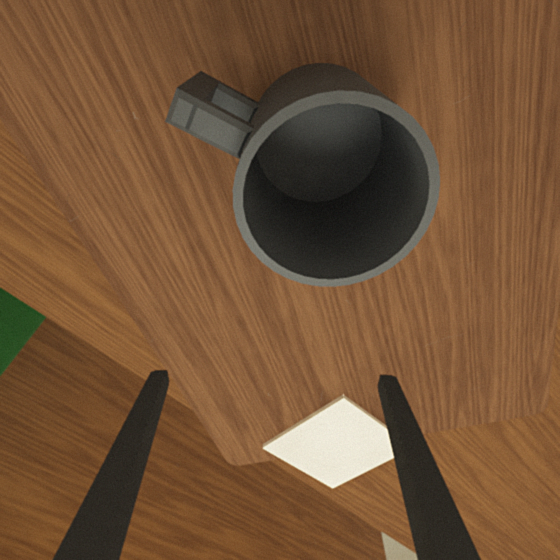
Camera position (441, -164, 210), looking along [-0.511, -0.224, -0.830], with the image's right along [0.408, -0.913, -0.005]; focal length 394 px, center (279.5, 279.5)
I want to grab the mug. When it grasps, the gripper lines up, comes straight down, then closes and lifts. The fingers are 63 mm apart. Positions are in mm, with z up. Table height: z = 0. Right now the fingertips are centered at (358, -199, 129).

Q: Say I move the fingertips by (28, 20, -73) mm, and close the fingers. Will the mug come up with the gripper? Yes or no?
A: Yes

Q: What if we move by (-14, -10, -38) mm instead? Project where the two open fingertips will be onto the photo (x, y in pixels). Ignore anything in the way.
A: (205, 333) and (361, 337)

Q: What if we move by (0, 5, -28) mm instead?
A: (174, 311) and (351, 315)

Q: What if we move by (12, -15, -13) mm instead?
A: (235, 335) and (432, 340)

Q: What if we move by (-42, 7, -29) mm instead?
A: (141, 381) and (294, 385)
